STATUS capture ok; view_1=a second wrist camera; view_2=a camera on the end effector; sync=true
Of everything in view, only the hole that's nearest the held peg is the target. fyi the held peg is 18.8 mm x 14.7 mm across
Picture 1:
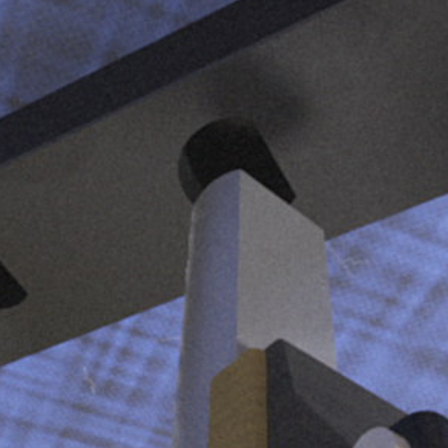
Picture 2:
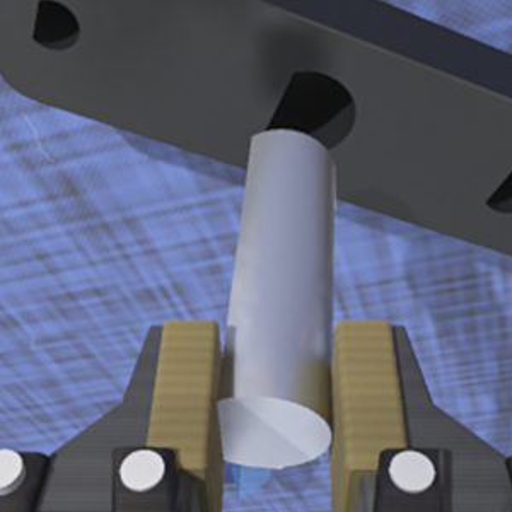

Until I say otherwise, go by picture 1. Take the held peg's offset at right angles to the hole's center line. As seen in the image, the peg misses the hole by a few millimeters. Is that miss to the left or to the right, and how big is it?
To the right, 3 mm
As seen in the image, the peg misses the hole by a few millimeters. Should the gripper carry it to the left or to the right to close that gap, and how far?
To the left, 3 mm
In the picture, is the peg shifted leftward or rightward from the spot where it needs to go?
It's shifted rightward.
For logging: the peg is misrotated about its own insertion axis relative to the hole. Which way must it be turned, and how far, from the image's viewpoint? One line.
clockwise 22 degrees
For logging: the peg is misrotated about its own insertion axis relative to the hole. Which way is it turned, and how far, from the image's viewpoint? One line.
counterclockwise 22 degrees
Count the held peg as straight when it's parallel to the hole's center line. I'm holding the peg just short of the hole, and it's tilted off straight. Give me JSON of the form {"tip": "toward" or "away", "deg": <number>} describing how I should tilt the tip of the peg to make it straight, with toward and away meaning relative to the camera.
{"tip": "toward", "deg": 2}
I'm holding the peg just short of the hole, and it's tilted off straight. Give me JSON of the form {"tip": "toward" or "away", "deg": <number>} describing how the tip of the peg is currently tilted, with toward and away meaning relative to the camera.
{"tip": "away", "deg": 2}
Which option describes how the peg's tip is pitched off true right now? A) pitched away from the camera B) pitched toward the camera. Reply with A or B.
A
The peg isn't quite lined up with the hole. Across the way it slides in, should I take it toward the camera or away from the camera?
away
